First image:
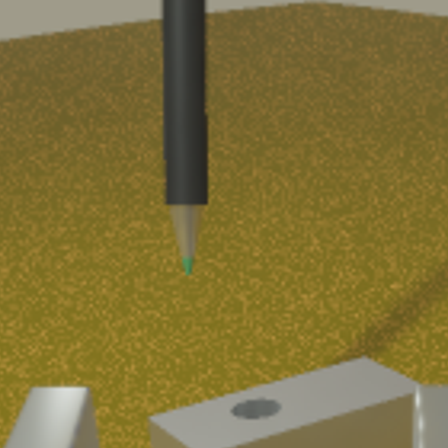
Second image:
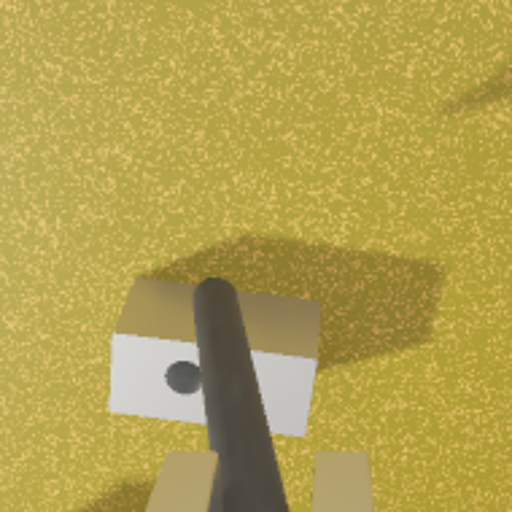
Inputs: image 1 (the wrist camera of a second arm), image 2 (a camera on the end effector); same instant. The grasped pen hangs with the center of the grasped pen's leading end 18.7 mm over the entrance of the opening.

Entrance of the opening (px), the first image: [256, 408]
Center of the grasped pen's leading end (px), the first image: [188, 275]
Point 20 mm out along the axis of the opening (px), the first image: [248, 316]
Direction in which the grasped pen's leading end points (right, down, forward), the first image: [0.01, 0.98, 0.20]
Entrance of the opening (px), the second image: [184, 377]
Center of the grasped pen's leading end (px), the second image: [211, 278]
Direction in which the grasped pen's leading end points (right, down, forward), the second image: [-0.19, -0.47, 0.86]
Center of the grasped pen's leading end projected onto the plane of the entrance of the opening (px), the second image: [220, 245]
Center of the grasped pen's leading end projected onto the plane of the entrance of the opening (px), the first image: [195, 352]

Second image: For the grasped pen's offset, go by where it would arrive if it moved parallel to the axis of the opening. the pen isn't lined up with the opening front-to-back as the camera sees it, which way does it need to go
back, away from the camera

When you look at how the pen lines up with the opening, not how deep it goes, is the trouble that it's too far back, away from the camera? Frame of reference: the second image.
No

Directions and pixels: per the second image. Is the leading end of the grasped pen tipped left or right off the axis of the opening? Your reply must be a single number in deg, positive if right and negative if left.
-7.1

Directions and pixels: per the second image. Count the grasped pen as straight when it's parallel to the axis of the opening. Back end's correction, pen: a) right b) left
b

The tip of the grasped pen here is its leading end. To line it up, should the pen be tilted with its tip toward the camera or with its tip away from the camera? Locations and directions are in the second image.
Tilt it 10.9° with its tip toward the camera.

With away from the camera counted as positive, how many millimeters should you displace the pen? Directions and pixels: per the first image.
-38 mm

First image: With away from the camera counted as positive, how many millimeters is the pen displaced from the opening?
38 mm

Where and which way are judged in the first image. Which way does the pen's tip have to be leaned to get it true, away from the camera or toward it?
Away

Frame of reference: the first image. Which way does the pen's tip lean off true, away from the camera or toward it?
Toward

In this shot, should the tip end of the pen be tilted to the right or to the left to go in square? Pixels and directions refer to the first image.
It should be tilted to the right.

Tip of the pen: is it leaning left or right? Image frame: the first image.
Left.
